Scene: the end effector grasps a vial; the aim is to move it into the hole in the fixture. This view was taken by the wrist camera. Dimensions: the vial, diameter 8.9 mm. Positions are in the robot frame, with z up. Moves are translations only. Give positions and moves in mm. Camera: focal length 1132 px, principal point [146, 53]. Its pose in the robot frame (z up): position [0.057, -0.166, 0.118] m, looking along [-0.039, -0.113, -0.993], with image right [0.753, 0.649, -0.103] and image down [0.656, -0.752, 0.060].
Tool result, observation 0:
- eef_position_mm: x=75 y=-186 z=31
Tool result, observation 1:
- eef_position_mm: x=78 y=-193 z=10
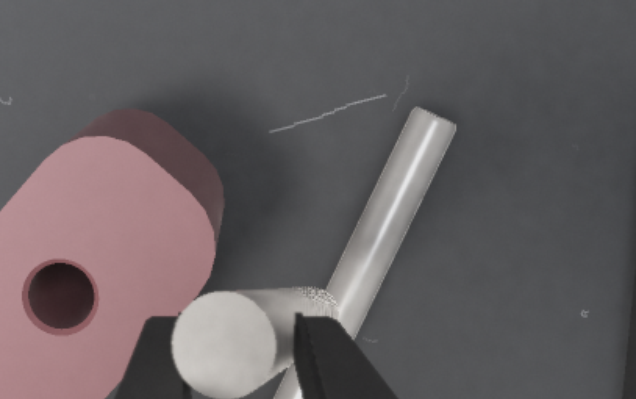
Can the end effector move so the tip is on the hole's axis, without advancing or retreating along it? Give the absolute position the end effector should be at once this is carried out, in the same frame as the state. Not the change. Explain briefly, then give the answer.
Now at x=78 y=-193 z=10
Move by x=-32 y=-26 z=0
x: 78 - 32 = 46
y: -193 - 26 = -219
z: 10 + 0 = 10
Answer: x=46 y=-219 z=10
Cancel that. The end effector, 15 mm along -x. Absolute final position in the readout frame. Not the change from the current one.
x=63 y=-193 z=10
